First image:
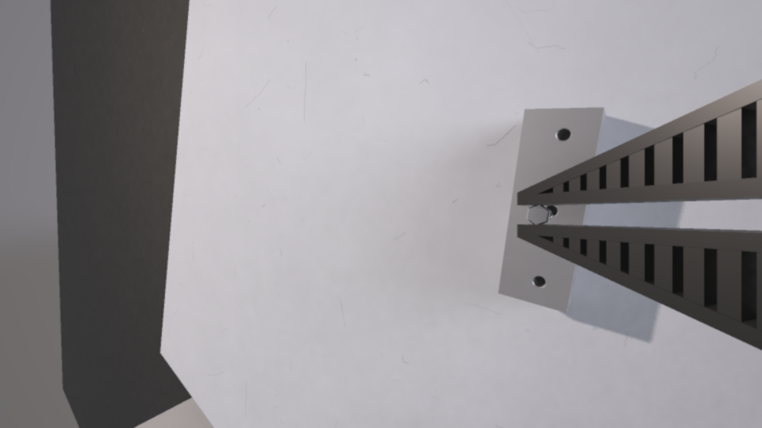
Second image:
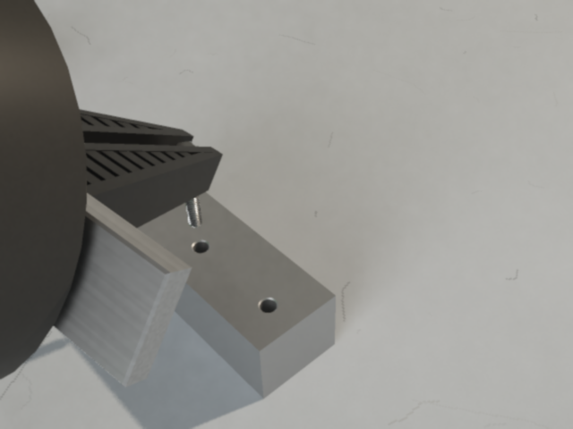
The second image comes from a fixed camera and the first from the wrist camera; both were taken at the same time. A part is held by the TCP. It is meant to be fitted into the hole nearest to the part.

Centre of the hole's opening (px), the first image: [550, 211]
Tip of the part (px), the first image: [547, 214]
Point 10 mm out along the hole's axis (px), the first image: [546, 213]
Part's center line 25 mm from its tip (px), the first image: [539, 214]
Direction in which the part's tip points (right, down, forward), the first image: [0.54, 0.00, 0.84]
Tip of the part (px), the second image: [195, 222]
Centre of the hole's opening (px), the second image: [200, 246]
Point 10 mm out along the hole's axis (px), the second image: [197, 222]
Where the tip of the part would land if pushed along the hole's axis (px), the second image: [199, 246]
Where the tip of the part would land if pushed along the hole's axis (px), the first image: [551, 212]
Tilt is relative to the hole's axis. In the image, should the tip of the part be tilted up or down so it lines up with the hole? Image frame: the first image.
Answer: up
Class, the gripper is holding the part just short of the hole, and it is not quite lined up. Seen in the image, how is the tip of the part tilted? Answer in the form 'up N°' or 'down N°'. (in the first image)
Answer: down 5.9°
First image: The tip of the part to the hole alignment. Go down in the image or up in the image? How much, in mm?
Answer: Up, 0.6 mm
